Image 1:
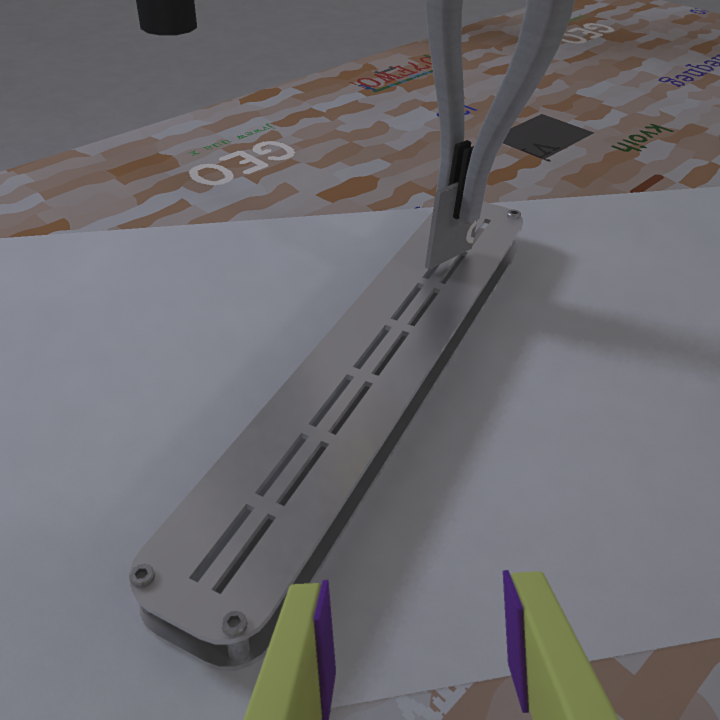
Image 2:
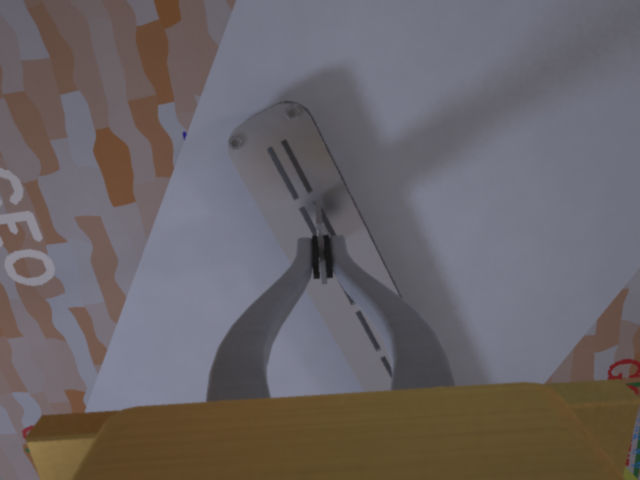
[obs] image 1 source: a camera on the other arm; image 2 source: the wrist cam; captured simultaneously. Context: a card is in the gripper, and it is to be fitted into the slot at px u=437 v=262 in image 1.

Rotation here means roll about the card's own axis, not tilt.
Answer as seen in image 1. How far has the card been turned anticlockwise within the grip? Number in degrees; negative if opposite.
+1.4

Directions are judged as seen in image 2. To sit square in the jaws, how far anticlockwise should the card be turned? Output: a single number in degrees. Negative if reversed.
-1.4

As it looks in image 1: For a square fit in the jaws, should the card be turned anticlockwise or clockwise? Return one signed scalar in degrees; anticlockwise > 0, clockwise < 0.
-1.4

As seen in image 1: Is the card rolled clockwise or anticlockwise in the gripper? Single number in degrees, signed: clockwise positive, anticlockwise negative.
-1.4
